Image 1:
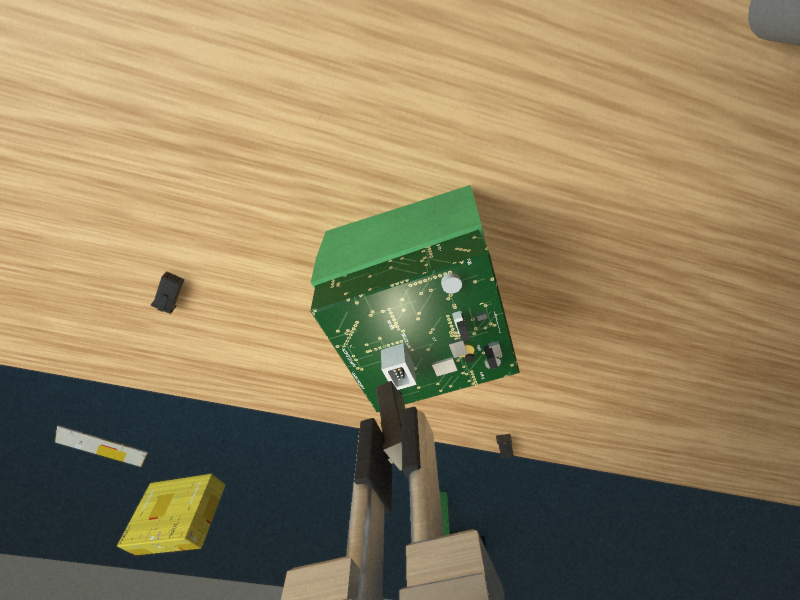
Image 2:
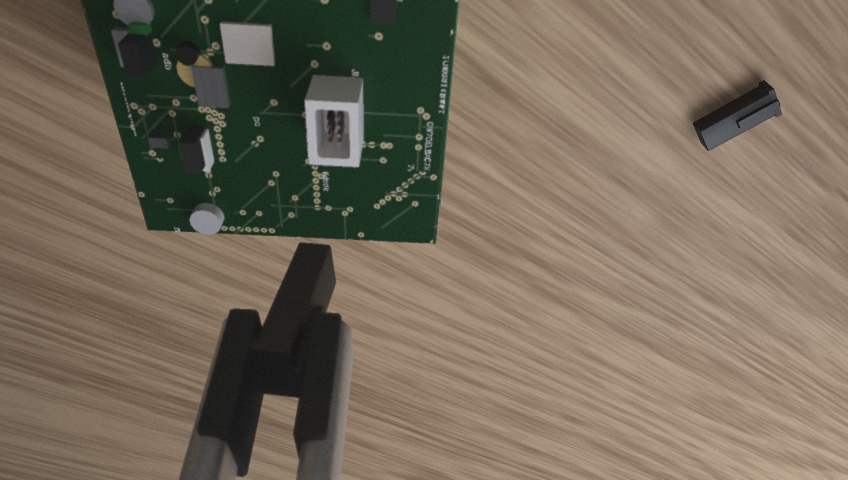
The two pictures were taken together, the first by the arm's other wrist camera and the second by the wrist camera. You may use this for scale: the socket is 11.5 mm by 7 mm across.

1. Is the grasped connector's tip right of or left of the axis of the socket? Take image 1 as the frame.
left
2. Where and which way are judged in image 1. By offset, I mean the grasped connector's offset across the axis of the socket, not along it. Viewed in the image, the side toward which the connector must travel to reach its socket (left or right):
Right
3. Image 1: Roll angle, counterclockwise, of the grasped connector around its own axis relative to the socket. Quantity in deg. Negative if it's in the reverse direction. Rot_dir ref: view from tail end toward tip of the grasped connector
4
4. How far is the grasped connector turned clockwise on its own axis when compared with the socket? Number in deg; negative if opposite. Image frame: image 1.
-4
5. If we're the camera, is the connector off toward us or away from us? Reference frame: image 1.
toward us
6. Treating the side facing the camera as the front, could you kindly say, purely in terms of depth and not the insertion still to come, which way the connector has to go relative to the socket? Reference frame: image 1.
Toward the back
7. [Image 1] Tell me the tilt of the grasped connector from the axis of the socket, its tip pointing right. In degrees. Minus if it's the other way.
-6
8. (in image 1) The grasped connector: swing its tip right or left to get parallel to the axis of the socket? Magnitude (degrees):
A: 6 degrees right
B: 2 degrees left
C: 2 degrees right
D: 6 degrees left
A
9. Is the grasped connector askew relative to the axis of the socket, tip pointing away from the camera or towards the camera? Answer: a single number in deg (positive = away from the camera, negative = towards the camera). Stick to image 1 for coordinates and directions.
5
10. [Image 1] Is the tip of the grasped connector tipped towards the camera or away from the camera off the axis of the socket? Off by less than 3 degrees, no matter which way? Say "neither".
away
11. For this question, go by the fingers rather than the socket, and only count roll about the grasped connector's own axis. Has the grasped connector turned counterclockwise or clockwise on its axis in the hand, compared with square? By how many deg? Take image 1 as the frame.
counterclockwise, 4 degrees
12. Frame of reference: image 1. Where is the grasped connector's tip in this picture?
[389, 392]
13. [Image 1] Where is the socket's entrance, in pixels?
[399, 377]
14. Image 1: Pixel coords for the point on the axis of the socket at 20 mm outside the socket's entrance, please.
[402, 415]
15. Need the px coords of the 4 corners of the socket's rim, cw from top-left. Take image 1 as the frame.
[387, 371], [402, 366], [411, 383], [396, 387]
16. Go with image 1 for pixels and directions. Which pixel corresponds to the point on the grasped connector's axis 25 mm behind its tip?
[401, 450]
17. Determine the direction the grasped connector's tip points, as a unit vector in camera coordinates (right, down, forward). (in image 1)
[-0.17, -0.52, 0.83]
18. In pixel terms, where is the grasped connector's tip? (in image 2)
[318, 262]
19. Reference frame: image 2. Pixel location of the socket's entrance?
[332, 134]
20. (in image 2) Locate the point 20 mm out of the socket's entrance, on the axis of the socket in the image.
[319, 189]
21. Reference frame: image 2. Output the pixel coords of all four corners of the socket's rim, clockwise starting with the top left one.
[314, 109], [349, 111], [350, 159], [317, 157]
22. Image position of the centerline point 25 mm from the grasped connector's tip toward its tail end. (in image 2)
[278, 363]
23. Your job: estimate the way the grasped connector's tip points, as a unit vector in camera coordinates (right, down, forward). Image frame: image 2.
[0.14, -0.66, 0.74]
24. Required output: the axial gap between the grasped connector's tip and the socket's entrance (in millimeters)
21.6 mm
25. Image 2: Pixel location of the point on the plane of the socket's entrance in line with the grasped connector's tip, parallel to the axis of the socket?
[331, 199]
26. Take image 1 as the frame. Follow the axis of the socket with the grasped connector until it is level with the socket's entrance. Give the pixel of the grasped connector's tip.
[387, 351]
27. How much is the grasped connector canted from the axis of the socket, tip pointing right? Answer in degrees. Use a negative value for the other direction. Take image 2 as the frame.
7
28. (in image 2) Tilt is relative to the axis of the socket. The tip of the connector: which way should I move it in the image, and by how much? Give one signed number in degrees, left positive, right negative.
7°
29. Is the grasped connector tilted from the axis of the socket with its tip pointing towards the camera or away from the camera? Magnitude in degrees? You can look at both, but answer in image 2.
towards, 4 degrees
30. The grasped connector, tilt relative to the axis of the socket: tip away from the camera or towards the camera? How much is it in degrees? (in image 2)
towards, 4 degrees
